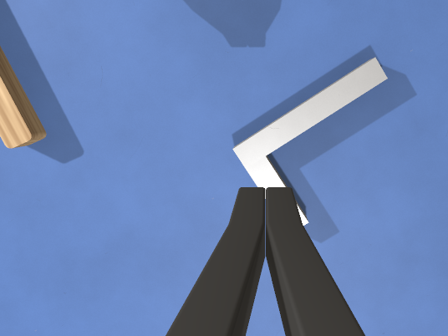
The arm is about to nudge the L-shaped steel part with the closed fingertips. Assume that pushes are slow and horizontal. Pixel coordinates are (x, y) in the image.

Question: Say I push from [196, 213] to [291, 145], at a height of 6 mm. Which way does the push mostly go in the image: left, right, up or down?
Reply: right

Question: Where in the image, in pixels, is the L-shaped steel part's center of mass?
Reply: [297, 141]

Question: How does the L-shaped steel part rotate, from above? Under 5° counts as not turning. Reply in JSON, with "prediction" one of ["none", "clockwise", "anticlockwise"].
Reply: {"prediction": "none"}
